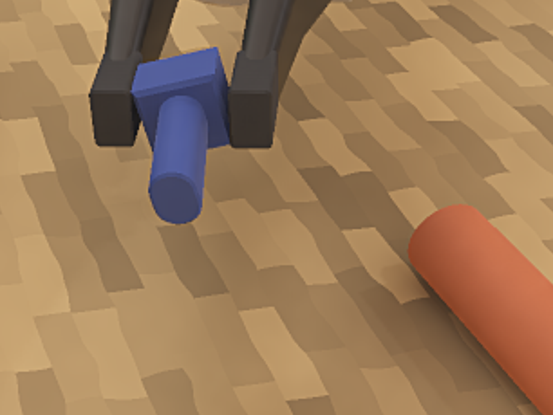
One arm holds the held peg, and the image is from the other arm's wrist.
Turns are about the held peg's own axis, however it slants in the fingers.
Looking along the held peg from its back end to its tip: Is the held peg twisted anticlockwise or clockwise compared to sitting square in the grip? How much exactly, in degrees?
Clockwise, 12 degrees
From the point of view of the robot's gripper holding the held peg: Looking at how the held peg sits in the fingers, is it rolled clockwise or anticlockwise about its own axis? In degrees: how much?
Clockwise, 12 degrees
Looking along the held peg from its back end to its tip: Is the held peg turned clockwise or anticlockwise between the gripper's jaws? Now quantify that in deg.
Clockwise, 12 degrees
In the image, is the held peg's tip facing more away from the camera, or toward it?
Toward
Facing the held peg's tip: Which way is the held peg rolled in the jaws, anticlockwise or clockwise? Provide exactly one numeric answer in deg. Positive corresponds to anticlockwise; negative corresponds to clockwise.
12
